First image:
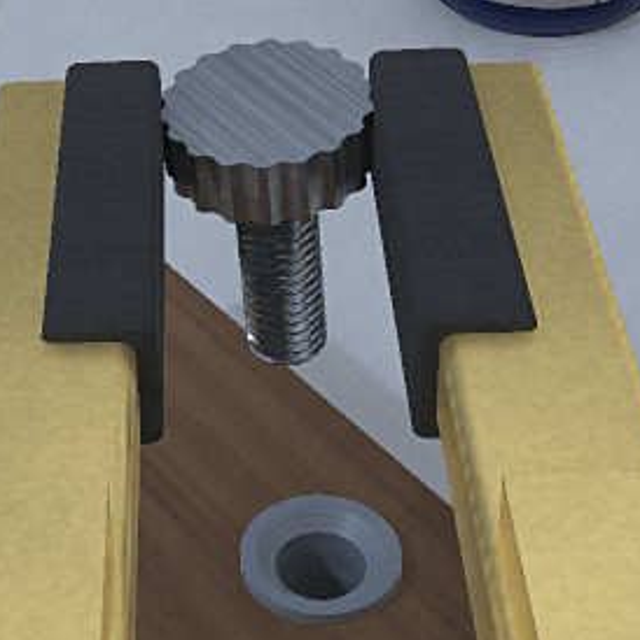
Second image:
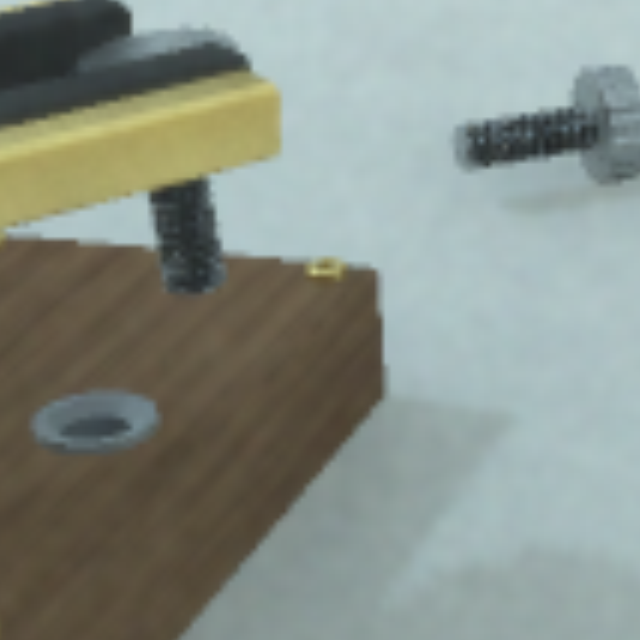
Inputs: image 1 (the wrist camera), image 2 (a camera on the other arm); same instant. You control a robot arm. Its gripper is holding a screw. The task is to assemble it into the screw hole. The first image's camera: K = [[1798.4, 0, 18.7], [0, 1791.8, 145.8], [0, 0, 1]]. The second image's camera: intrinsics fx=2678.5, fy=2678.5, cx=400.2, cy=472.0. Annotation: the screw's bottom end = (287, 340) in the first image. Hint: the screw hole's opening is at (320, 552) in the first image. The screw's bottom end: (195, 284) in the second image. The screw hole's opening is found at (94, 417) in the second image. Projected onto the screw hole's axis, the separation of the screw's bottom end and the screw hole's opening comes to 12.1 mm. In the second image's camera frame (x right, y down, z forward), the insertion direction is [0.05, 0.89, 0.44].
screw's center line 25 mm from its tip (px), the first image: (269, 142)
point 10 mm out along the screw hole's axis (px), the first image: (319, 476)
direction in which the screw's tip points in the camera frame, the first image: [0.15, 0.78, 0.60]
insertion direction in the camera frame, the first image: [0.10, 0.82, 0.56]
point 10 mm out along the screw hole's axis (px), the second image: (85, 342)
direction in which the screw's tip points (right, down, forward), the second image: [0.13, 0.89, 0.44]
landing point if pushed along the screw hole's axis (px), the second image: (204, 374)
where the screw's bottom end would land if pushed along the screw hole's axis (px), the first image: (289, 429)

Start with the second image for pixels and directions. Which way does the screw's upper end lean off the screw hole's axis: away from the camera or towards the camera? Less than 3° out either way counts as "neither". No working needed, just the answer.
neither

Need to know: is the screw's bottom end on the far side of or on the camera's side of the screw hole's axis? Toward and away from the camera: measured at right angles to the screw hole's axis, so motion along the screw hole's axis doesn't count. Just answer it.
far side

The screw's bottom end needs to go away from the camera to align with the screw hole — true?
no

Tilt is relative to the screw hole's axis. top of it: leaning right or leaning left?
left

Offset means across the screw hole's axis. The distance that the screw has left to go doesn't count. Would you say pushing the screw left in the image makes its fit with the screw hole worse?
No

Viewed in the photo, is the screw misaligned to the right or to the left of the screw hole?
Right

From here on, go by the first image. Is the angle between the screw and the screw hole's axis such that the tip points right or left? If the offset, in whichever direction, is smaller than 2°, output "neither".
right

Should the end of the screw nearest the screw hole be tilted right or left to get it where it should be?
left
